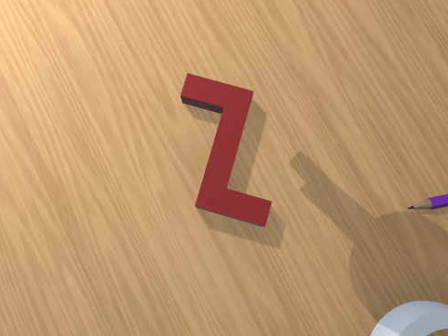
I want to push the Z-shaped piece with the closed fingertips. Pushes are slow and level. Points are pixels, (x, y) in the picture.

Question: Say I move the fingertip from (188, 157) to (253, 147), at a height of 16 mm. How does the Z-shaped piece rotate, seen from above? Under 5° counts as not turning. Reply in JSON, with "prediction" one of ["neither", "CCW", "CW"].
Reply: {"prediction": "CCW"}
